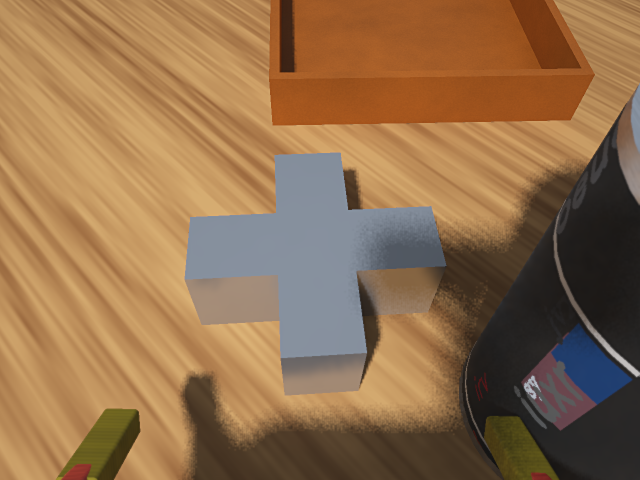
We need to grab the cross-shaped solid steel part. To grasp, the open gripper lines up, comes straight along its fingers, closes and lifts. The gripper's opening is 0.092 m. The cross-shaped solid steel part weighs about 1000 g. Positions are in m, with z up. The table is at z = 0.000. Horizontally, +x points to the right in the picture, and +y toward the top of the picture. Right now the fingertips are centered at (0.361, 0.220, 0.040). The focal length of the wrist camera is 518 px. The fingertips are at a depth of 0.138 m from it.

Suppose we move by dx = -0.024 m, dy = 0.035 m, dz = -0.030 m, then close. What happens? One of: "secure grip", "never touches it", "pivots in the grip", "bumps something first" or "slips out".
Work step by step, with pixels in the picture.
Open fingertips: (114, 344) and (374, 350)
Their height above the table: 0.009 m
Way in: clear.
The fingers overlap it by 0.019 m from their tips.
Width at the pads: 0.028 m
Once gripped, the pads press on it about 5° from head-on.
Weight: about 1000 g
Center of mass: (314, 266)
That's more twist than the pads can resist.
Answer: pivots in the grip

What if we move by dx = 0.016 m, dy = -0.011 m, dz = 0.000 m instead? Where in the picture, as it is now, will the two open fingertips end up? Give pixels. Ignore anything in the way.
(195, 466) and (556, 473)

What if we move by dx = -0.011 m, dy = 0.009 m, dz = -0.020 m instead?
(128, 409) and (426, 415)

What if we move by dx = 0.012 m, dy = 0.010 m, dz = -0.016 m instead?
(200, 403) and (504, 409)

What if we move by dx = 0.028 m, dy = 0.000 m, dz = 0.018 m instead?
(239, 399) and (622, 407)

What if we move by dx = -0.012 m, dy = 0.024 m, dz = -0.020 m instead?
(134, 362) and (418, 368)

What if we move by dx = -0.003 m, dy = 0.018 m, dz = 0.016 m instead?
(125, 332) and (475, 340)
